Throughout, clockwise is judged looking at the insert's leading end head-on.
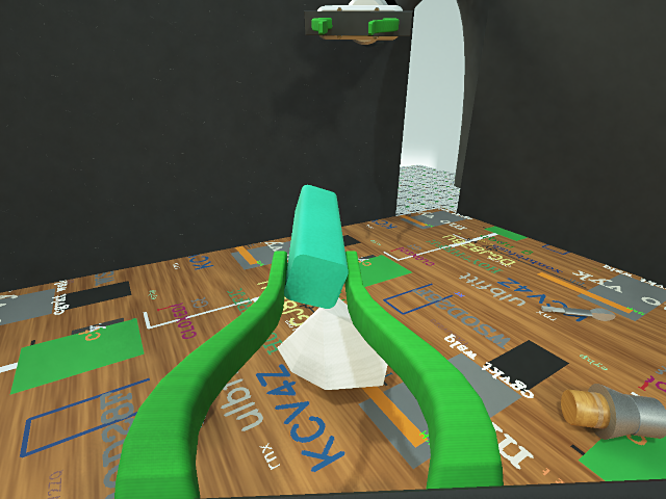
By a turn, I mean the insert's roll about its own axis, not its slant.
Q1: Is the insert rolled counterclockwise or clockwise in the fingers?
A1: counterclockwise
